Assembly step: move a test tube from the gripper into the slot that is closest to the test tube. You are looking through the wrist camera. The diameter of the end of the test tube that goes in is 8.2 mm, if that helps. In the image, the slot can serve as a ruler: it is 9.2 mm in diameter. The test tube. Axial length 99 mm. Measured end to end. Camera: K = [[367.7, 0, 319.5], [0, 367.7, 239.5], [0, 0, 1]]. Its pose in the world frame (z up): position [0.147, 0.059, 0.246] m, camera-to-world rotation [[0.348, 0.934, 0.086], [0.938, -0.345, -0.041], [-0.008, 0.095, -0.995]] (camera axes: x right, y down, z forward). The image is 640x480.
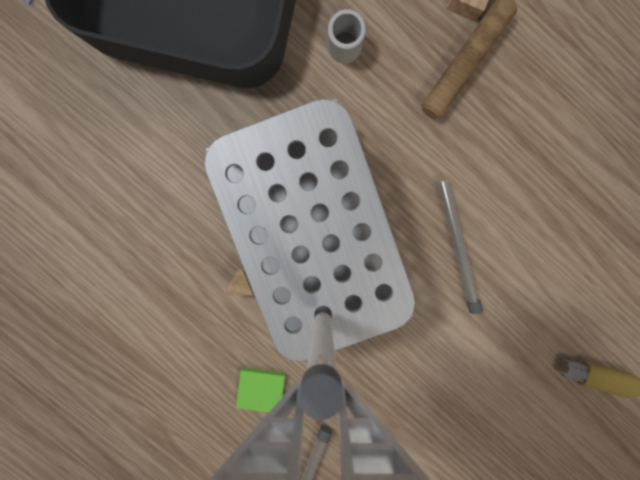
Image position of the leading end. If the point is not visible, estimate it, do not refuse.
(322, 320)

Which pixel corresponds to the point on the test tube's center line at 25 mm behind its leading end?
(322, 330)

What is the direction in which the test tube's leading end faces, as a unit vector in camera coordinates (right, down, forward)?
[0.01, 0.05, 1.00]

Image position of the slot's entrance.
(323, 314)

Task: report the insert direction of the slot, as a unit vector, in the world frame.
[0.00, 0.00, -1.00]

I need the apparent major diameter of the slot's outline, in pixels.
18 px

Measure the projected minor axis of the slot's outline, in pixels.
17 px

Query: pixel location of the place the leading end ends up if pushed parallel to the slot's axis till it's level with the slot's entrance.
(322, 313)

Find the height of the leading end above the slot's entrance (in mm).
12.3 mm

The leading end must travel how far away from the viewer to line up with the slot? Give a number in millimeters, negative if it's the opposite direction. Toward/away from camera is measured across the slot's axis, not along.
0.6

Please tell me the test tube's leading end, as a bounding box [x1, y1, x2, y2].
[315, 313, 330, 328]

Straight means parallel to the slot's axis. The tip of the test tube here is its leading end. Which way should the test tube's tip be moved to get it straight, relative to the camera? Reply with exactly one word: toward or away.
toward

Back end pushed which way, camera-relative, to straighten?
Away from the camera.

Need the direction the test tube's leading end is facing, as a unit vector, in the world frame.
[0.14, -0.05, -0.99]

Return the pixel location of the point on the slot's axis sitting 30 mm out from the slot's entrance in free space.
(323, 334)

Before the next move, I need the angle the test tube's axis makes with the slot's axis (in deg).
8°
